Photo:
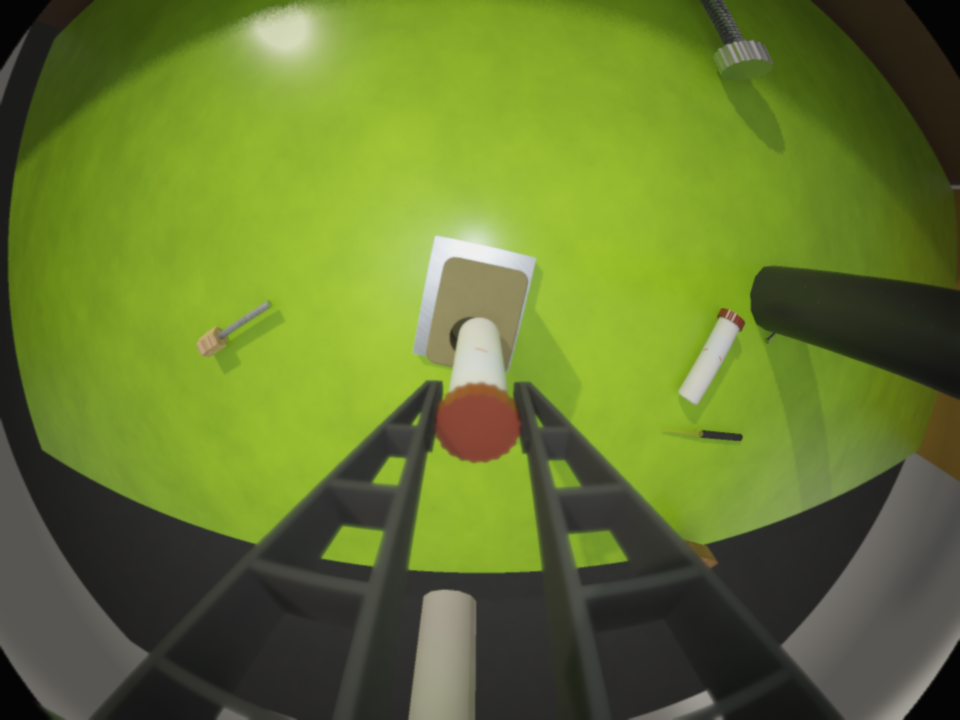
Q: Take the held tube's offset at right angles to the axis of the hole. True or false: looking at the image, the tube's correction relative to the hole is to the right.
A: False

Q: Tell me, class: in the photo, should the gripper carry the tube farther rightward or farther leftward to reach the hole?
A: It should carry it farther leftward.

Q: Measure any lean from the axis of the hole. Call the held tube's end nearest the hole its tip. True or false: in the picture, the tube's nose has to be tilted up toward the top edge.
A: False

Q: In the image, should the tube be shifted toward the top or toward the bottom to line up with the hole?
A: Toward the bottom

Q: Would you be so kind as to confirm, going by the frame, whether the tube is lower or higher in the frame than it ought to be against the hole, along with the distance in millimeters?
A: Higher, 1.3 mm

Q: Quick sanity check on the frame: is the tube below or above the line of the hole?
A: Above

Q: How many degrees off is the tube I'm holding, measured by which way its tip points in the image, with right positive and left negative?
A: 3°

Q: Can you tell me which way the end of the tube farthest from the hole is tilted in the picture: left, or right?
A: Left

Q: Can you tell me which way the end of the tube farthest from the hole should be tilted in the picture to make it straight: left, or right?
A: Right
